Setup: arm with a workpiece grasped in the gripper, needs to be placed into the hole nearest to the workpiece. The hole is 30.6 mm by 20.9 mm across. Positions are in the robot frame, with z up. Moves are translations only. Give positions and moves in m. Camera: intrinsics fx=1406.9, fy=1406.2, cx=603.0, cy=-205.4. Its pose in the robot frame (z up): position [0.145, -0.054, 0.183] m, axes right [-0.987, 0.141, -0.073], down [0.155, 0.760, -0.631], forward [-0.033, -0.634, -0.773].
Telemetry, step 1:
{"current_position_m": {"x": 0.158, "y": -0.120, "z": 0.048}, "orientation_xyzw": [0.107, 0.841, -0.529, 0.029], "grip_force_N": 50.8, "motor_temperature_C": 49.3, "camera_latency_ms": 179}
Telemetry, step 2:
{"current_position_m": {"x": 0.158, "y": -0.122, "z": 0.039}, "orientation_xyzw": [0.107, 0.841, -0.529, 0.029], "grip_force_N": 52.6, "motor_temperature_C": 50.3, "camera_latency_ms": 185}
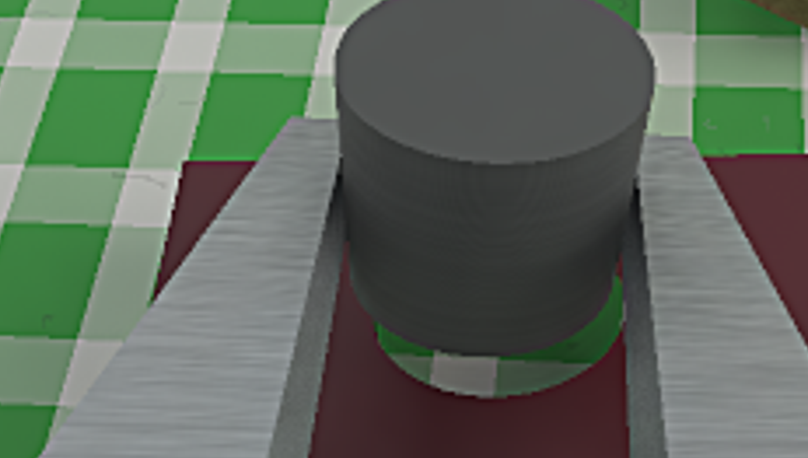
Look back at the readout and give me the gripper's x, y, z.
{"x": 0.158, "y": -0.122, "z": 0.039}

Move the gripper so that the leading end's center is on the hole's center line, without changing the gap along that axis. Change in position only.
{"x": 0.000, "y": 0.001, "z": 0.000}
